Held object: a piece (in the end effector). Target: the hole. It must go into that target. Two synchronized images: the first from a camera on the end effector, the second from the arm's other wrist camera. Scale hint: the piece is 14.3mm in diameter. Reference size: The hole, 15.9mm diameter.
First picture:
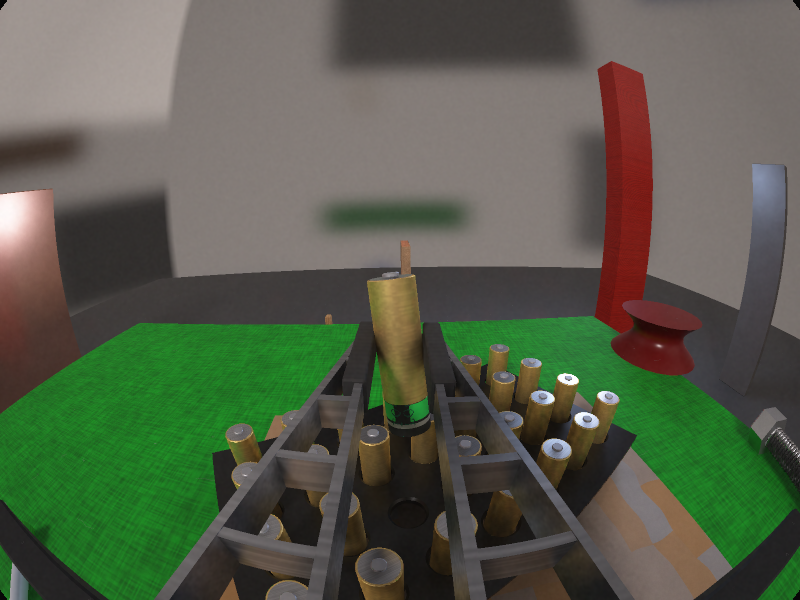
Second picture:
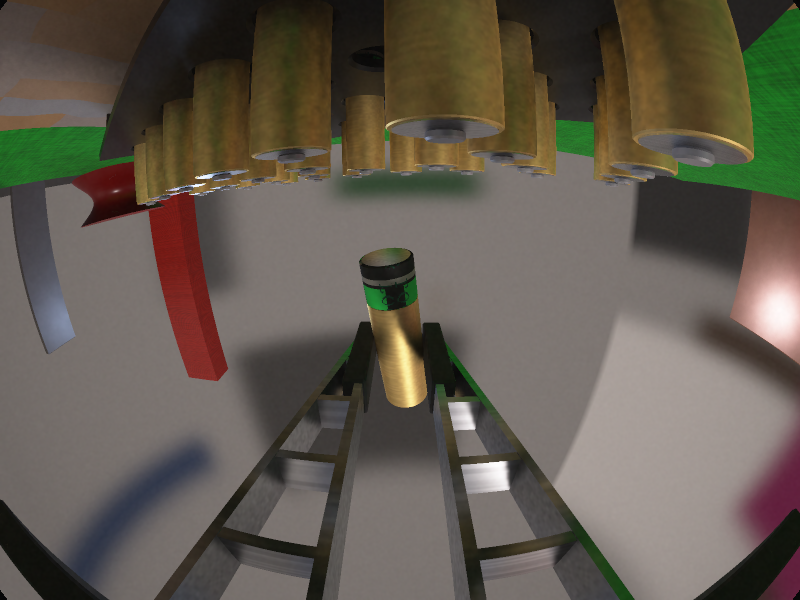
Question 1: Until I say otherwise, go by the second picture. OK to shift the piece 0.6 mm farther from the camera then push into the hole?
Not yet. That move goes the wrong way. Tilt the piece's rear end 6° left and 8° closer to the camera, pivoting on its tip. Shift the piece 0.6 mm closer to the camera. Then guide it straight in.
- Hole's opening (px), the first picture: [408, 512]
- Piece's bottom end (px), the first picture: [409, 426]
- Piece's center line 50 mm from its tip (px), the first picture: [390, 277]
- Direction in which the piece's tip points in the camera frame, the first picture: [0.12, 0.98, 0.15]
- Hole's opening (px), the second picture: [383, 60]
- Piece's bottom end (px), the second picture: [385, 256]
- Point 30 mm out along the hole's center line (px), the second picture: [385, 171]
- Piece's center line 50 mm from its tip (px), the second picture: [406, 392]
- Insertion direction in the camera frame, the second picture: [-0.02, -0.93, -0.36]
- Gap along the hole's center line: 51.8 mm
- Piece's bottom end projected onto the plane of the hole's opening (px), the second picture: [381, 61]
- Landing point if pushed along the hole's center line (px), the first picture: [409, 511]
